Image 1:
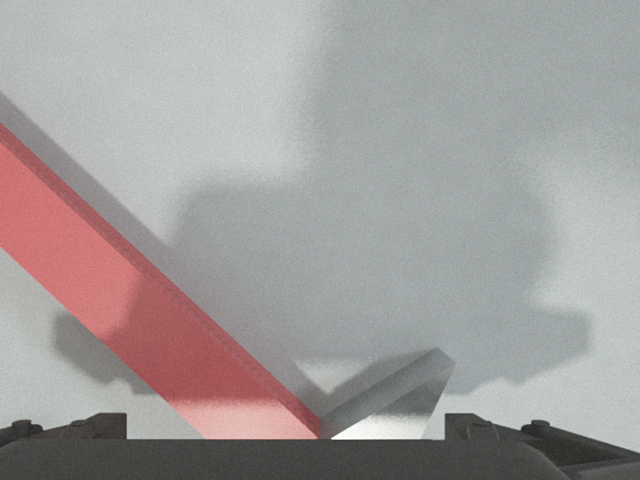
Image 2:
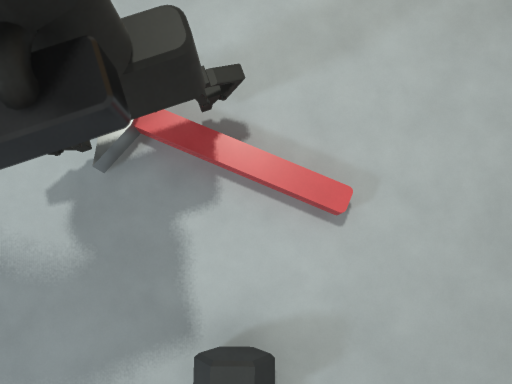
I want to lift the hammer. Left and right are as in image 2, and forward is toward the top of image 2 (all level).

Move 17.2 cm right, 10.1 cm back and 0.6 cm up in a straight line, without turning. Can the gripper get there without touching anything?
No.
